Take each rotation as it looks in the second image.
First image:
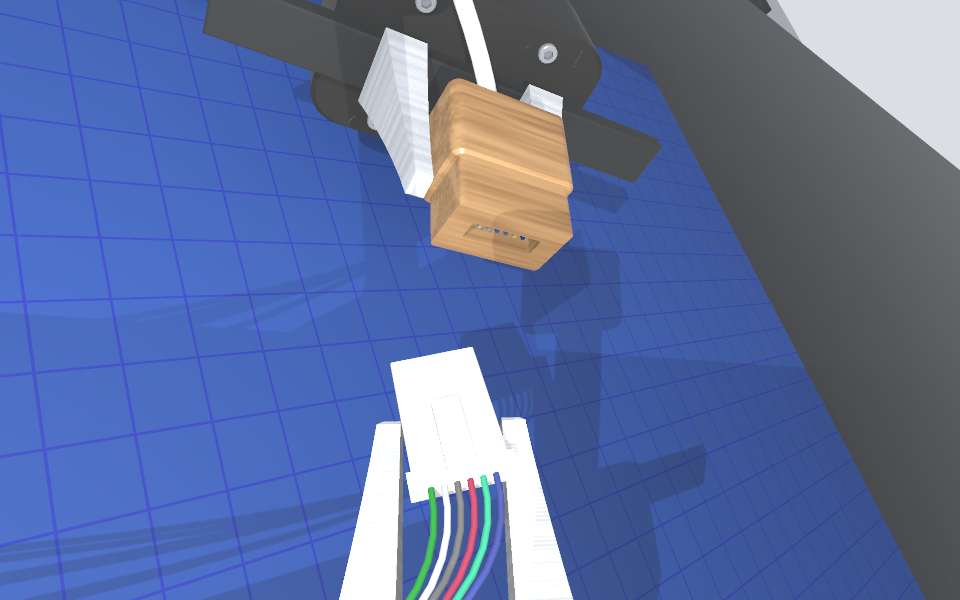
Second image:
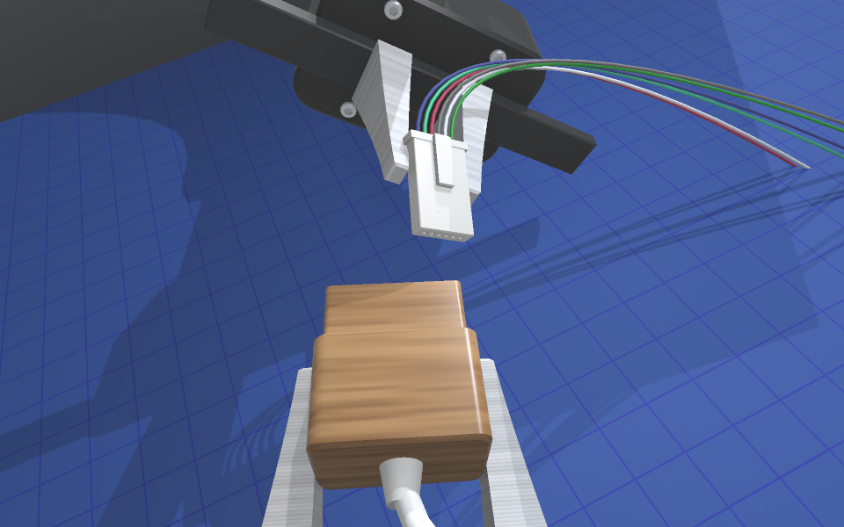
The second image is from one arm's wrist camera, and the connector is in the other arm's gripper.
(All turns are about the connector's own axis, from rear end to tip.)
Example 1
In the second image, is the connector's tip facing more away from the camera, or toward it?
toward
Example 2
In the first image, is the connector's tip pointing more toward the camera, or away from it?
away
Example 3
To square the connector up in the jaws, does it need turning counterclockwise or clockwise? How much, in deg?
counterclockwise, 3°
